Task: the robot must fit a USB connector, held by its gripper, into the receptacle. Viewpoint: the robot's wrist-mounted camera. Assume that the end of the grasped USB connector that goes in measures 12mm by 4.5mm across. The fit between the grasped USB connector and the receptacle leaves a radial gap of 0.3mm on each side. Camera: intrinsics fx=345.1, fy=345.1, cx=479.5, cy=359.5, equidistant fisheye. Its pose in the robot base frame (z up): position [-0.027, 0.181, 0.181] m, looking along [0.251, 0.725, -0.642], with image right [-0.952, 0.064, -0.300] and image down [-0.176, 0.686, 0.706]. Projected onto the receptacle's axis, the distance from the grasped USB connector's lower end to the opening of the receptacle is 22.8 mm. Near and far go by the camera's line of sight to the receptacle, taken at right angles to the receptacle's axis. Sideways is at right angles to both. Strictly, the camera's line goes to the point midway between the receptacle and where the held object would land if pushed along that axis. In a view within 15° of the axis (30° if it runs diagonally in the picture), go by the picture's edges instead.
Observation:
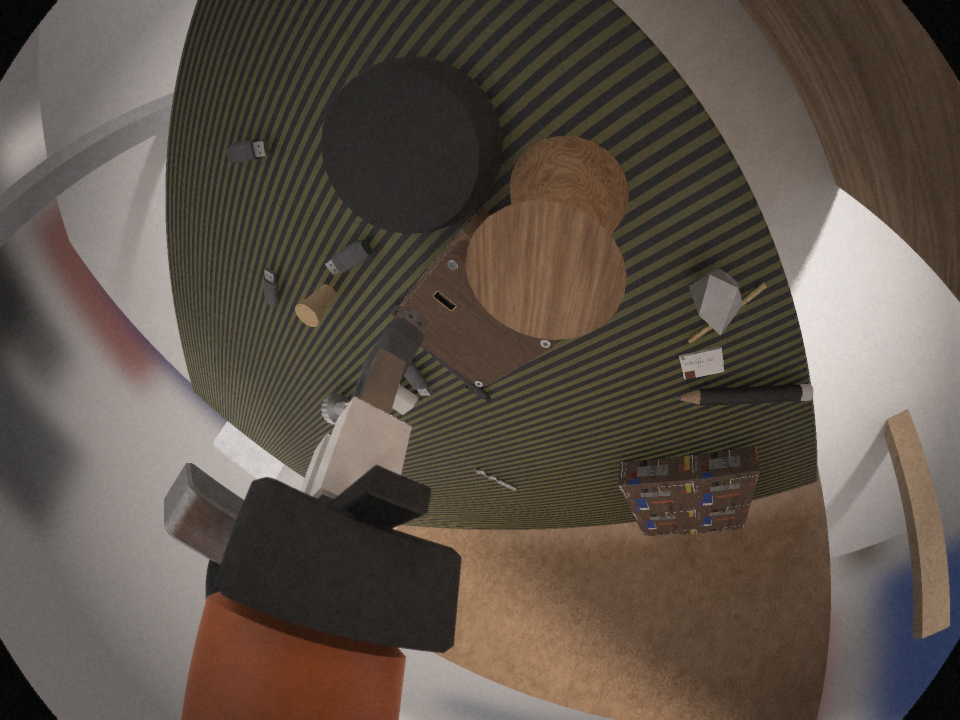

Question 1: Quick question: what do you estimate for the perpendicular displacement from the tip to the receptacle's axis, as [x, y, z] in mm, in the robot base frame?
[-3.9, 7.4, 0.0]

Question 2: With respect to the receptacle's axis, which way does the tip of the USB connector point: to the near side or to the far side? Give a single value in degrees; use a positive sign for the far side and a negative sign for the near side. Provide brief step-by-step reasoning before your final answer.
If it were straight, the USB connector would be seen about 49° from end-on
It's seen about 41° from end-on
Its back end leans 49 - 41 = 8° to the near side, so its tip points to the far side
Final answer: 8

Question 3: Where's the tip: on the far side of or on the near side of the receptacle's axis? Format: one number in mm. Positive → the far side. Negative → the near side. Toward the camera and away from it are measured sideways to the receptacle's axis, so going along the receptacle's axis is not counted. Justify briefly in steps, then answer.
Tip at [417, 316], receptacle at [444, 301]
Gap along the axis ≈ 22.8 mm
Pushed straight in, it lands at [435, 288]
Its miss has a component of 5.4 px to the near side
Scale that way ≈ 1.38 px/mm
Offset = 5.4 / 1.38 = 3.9 mm
Final answer: -3.9

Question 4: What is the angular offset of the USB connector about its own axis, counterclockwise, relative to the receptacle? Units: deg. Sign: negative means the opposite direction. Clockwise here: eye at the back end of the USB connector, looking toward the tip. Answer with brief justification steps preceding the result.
Across its tip, its midline runs from [407, 308] to [427, 323]
Matched to the receptacle, that would run from [407, 308] to [427, 323]
So it's rolled about 0°
Final answer: 0

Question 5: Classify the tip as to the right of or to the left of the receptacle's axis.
Left

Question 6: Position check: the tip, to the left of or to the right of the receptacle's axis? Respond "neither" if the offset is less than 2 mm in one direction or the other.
Left

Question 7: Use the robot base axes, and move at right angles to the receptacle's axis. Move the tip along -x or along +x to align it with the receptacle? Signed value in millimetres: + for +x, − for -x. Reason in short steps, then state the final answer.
Move right ≈ 7.4 mm, along [-0.83, 0.56, 0.00]
Move to the far side ≈ 4.0 mm, along [0.56, 0.83, 0.00]
x: 7.4 × -0.83 + 4.0 × 0.56 = -3.9 mm
Final answer: -3.9

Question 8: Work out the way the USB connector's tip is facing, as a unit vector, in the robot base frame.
[0.09, 0.11, -0.99]

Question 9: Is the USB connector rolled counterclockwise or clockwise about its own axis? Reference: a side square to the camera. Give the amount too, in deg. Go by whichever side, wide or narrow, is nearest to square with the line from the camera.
Clockwise, 6°

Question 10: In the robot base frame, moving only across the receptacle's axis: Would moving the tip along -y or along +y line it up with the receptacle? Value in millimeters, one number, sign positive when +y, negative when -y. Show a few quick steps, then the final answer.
Move right ≈ 7.4 mm, along [-0.83, 0.56, 0.00]
Move to the far side ≈ 4.0 mm, along [0.56, 0.83, 0.00]
y: 7.4 × 0.56 + 4.0 × 0.83 = 7.5 mm
Final answer: 7.5
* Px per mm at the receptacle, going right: 1.9
